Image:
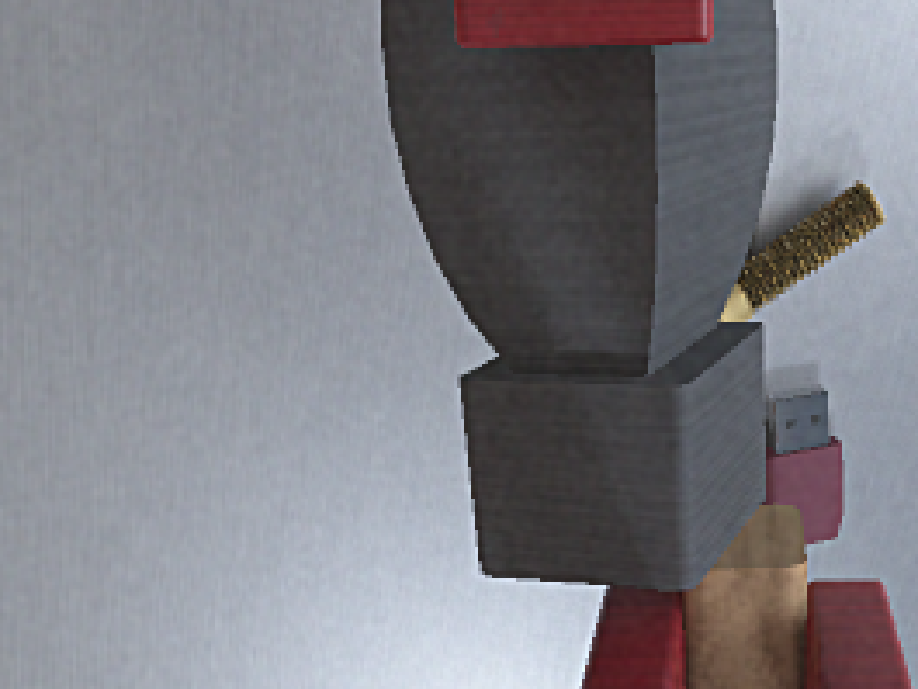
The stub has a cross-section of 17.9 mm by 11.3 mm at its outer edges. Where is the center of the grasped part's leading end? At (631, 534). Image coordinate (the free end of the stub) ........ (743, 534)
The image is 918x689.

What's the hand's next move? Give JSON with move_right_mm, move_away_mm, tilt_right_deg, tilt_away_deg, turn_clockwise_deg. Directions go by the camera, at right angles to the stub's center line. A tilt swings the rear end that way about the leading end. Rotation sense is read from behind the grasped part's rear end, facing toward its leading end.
{"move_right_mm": 10.5, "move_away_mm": -0.3, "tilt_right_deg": 1, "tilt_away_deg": 0, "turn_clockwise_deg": -15}

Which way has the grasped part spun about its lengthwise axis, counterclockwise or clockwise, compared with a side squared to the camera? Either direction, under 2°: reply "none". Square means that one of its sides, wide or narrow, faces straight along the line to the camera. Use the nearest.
Clockwise
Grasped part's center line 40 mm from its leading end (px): (604, 71)

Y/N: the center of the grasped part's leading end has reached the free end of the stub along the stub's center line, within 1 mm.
Yes
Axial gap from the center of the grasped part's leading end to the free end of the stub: 0 mm
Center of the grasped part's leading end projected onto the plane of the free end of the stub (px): (631, 537)
